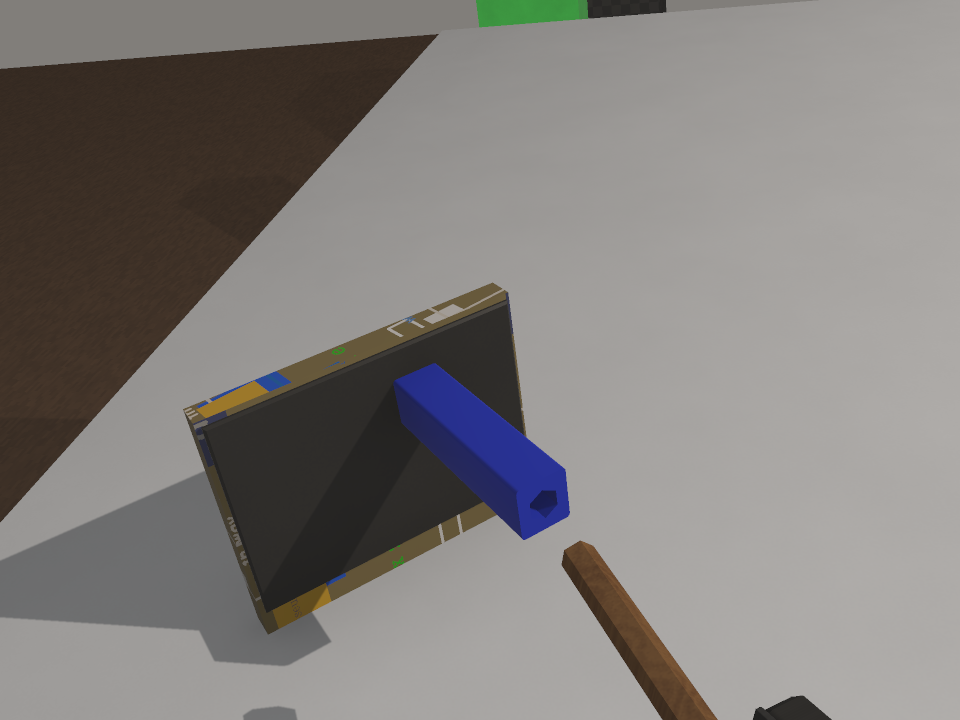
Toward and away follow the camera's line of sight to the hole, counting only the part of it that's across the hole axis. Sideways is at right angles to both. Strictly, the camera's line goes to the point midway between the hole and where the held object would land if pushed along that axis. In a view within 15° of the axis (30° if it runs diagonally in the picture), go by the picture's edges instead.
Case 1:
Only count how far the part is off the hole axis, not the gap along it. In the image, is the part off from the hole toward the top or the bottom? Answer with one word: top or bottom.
bottom

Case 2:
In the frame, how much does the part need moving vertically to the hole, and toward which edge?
3.3 mm, toward the top edge

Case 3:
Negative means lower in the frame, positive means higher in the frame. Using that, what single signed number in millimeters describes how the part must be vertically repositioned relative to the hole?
+3.3 mm

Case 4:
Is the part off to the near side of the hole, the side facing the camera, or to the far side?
near

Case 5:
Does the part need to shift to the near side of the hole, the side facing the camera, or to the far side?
far

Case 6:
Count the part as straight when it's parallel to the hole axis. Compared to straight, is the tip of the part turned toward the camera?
No

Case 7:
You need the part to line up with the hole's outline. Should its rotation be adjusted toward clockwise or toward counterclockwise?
It should be adjusted toward counterclockwise.

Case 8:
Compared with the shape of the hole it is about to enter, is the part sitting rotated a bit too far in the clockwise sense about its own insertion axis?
Yes

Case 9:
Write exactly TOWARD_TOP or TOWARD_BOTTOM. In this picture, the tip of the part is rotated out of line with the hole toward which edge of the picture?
TOWARD_TOP

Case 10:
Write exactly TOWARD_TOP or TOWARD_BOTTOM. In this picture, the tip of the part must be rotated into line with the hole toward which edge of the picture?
TOWARD_BOTTOM
